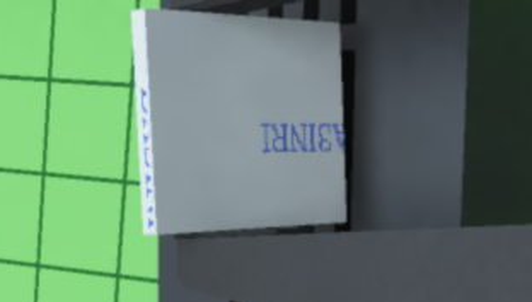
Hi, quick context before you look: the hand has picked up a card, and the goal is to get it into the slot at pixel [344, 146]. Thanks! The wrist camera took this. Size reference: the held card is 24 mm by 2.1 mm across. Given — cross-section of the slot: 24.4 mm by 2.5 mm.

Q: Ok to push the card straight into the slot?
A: No. Tilt the card's rear end 2° toward the top of the picture and 8° toward the viewer, pivoting on its leading end. Twist it 3° clockwise, as seen from its rear end. Shift the card 2.7 mm toward the bottom of the picture and 3.7 mm away from the viewer. Then push it straight in.
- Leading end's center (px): [337, 124]
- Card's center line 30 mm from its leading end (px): [156, 123]
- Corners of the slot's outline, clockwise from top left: [339, 50], [355, 49], [350, 241], [334, 240]
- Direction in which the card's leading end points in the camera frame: [0.74, -0.13, 0.66]
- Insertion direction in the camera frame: [0.63, -0.12, 0.77]
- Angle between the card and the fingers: 89°
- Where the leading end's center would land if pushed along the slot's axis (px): [371, 126]
